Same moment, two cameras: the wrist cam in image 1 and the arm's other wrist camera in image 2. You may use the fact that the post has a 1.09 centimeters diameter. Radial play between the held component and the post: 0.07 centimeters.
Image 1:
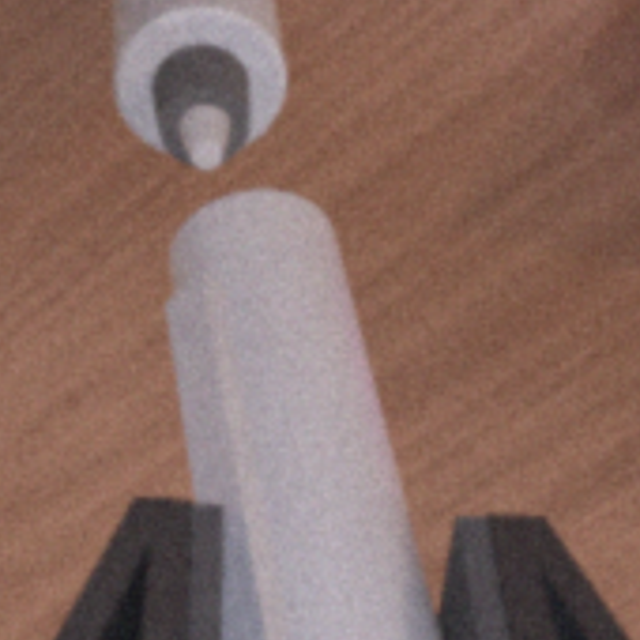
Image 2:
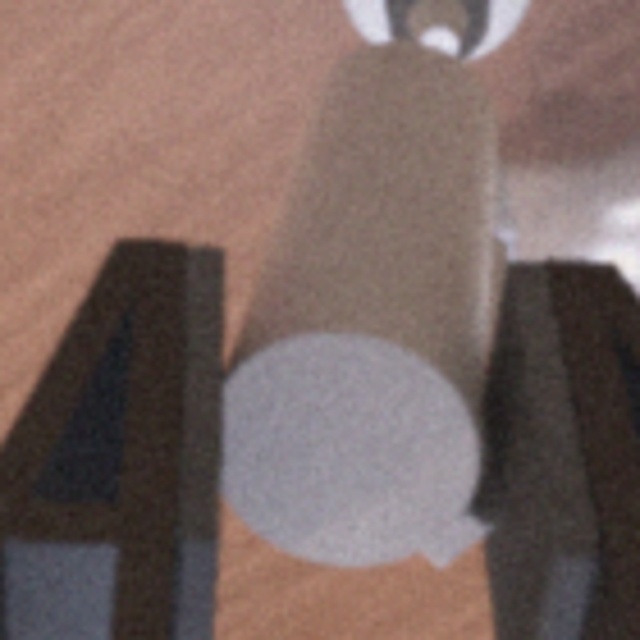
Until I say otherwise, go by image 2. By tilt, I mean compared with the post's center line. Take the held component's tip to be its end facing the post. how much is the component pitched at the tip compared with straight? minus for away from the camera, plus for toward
-7°

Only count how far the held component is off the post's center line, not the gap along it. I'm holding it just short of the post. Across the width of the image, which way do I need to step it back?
To the right.

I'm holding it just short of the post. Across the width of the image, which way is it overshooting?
To the left.

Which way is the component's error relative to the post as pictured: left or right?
Left

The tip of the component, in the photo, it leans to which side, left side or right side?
right

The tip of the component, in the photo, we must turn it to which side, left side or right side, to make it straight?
left

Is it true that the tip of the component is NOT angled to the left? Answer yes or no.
yes
